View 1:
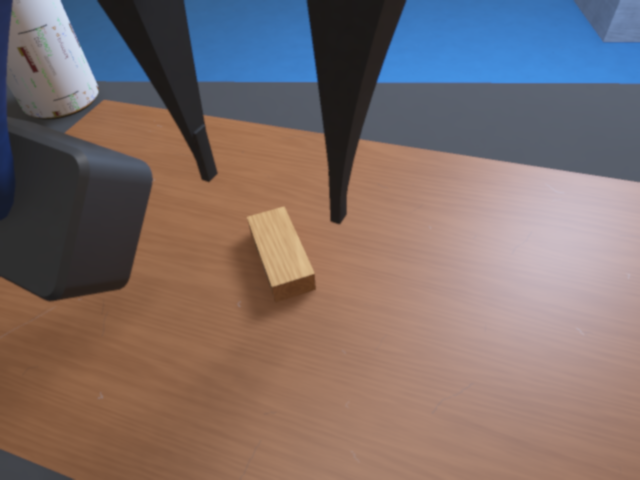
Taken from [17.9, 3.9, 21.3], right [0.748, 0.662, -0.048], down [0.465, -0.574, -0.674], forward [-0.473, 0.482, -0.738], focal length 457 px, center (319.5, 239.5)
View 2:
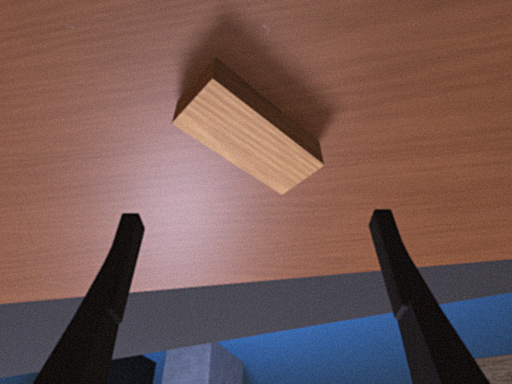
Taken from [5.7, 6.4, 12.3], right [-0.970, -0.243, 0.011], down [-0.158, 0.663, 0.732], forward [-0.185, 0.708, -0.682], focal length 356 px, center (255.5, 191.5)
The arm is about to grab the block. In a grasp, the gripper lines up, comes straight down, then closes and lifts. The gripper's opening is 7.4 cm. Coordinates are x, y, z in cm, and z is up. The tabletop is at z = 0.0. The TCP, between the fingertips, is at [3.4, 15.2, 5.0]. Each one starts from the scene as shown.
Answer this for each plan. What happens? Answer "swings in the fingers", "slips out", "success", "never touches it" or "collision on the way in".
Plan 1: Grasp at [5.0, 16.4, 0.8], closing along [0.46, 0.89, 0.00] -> success
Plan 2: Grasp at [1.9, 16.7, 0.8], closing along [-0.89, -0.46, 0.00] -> slips out
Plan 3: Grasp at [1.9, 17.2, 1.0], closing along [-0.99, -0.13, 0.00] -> slips out
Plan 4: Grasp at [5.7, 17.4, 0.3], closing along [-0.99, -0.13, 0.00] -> collision on the way in
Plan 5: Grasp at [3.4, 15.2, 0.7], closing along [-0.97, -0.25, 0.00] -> success
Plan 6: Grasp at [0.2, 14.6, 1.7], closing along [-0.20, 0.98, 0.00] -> never touches it
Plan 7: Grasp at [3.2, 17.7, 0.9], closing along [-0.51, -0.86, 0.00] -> success
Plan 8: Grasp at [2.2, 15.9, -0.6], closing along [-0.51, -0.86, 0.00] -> collision on the way in
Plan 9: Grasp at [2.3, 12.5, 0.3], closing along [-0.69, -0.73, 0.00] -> collision on the way in
